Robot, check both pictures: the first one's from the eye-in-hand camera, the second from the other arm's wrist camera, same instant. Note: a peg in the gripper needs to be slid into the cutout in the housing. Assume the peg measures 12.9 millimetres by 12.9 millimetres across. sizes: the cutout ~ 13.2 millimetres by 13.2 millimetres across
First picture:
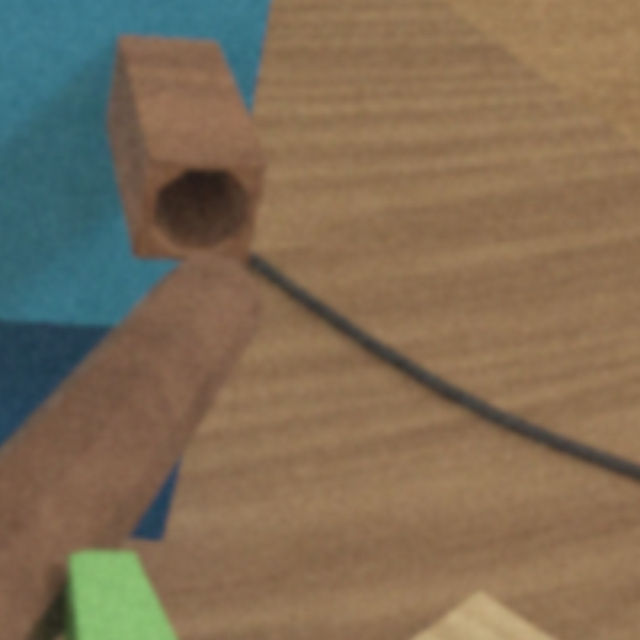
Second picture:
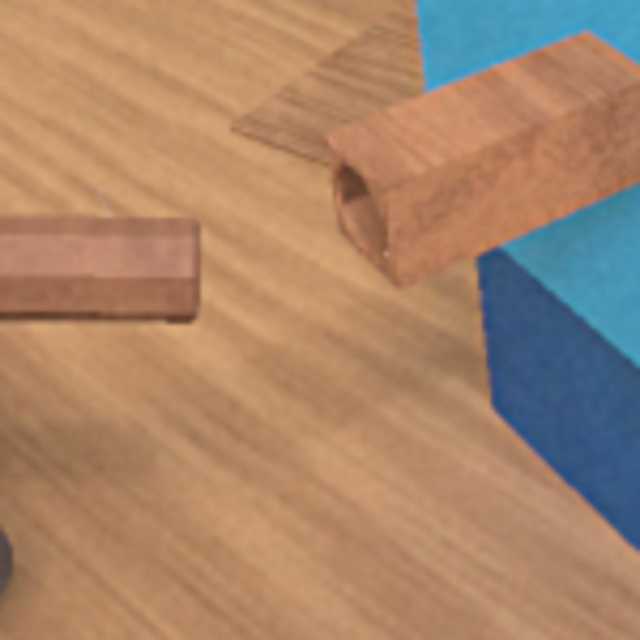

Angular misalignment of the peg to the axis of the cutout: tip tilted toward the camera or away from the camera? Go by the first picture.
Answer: Away

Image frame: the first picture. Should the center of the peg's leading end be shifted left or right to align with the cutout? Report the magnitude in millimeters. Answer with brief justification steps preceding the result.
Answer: Tip at [211, 302], cutout at [200, 212]
Gap along the axis ≈ 23.5 mm
Pushed straight in, it lands at [185, 211]
Its miss has a component of 14.3 px left
Scale that way ≈ 7.14 px/mm
Offset = 14.3 / 7.14 = 2.0 mm
Answer: 2.0 mm right

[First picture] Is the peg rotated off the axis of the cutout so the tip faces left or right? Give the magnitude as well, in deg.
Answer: 17° right
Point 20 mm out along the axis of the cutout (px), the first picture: [223, 288]
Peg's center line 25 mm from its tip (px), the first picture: [160, 369]
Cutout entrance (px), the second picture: [359, 212]
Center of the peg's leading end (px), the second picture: [199, 271]
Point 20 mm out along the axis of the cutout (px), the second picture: [229, 269]
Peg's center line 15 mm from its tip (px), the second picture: [86, 269]
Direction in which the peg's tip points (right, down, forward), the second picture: [0.95, 0.01, 0.30]
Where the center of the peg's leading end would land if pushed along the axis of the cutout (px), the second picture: [351, 204]

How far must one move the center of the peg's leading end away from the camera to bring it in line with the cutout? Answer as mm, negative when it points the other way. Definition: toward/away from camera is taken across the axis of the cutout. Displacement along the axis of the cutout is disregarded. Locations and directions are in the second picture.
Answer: -1.7

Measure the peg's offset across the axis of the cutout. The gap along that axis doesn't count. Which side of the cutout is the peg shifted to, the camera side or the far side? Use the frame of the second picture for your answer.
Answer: The far side, 1.7 mm.

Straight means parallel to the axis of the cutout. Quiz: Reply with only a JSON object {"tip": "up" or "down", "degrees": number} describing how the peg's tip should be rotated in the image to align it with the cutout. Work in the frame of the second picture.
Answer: {"tip": "up", "degrees": 24}

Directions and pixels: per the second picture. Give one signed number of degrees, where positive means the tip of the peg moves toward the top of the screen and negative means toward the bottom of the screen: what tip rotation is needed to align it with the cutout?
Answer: 24

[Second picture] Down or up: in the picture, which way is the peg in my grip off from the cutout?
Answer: up

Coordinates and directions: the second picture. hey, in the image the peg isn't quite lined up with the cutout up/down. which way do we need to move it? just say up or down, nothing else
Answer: down
